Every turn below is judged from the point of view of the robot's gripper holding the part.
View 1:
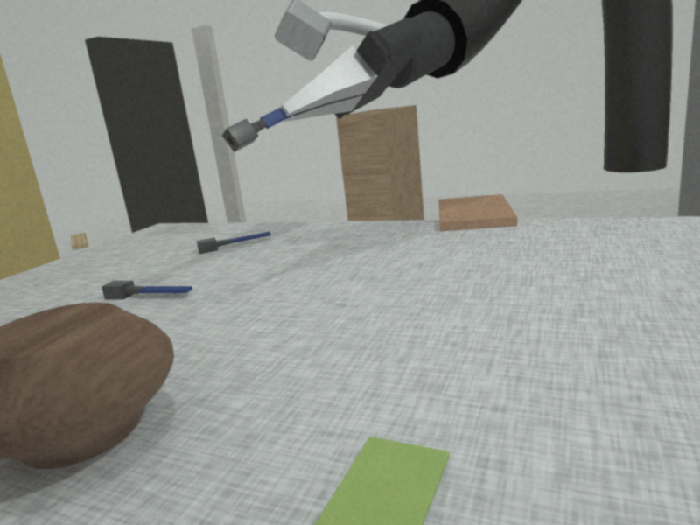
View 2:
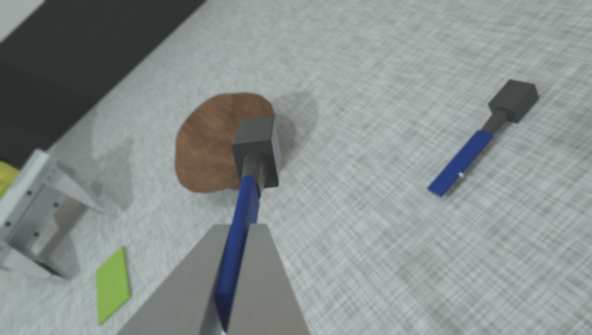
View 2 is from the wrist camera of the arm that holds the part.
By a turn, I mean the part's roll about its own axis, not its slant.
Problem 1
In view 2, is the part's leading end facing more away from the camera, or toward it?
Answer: away
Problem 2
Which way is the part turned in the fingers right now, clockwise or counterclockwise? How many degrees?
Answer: 7° counterclockwise
